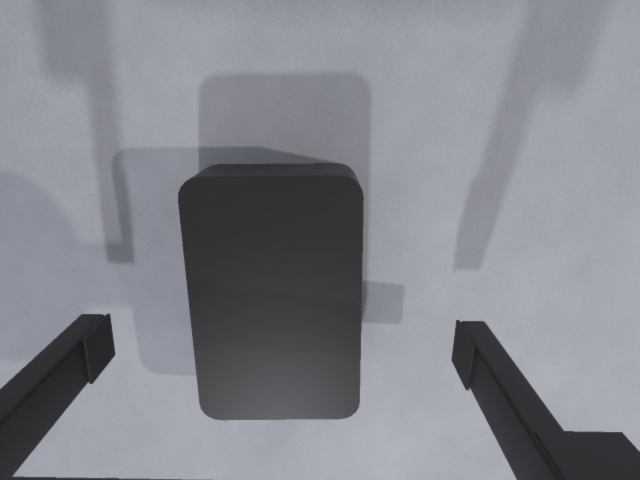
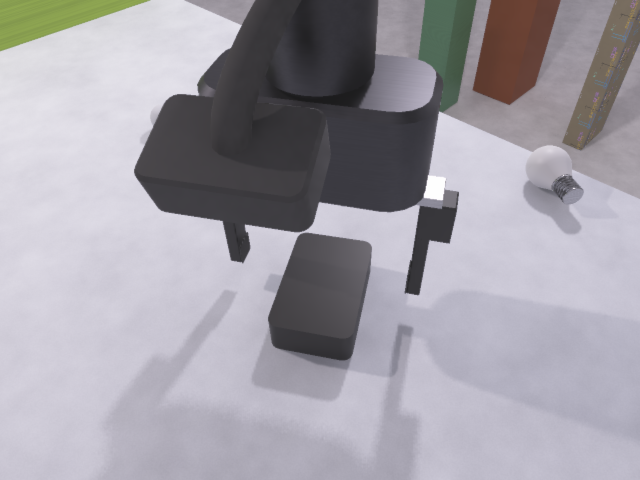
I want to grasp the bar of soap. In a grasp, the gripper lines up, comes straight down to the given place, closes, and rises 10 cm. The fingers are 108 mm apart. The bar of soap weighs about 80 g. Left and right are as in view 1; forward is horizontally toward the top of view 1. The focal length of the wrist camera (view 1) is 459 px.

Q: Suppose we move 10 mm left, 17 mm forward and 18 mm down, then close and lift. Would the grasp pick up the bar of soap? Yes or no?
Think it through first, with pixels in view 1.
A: Open fingertips: (99, 264) and (414, 270)
Their height above the table: 3 mm
Way in: clear.
The fingers overlap it by 21 mm from their tips.
Width at the pads: 52 mm
Once gripped, the pads press on it head-on.
Weight: about 80 g
Center of mass: (278, 292), 6 mm horizontally from the middle of where it's gripped
The pads can hold that.
Answer: Yes

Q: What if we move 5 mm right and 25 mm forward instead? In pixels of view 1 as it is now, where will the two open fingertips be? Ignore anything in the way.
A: (118, 259) and (477, 266)
